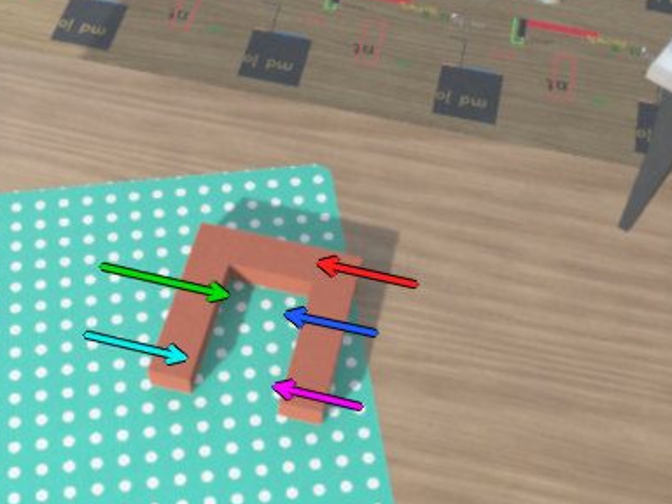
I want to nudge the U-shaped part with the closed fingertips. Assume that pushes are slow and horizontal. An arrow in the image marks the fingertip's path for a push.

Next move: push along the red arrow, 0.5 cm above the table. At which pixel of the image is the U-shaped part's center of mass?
(262, 308)

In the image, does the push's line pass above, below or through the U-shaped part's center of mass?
Above it

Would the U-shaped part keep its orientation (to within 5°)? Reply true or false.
false
